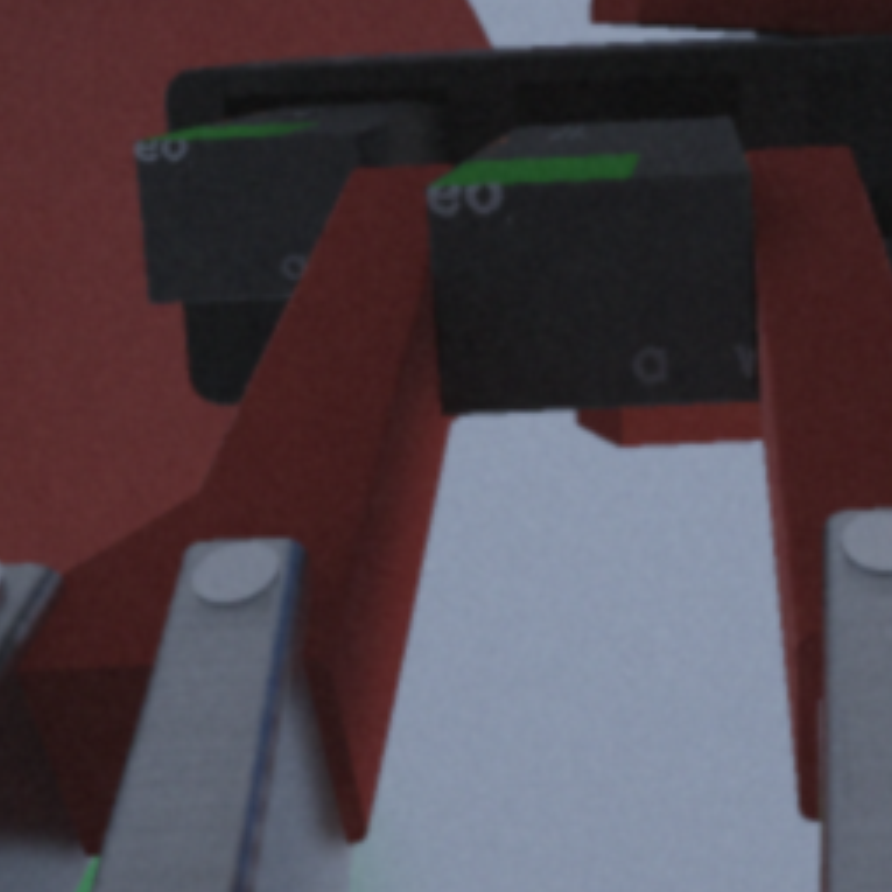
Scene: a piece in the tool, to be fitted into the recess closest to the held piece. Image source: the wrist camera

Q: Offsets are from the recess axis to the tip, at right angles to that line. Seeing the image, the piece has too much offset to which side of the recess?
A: The right
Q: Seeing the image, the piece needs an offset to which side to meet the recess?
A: The left
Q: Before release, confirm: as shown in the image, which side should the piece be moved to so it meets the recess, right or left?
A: Left
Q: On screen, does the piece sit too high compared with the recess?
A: No
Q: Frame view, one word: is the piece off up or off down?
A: down
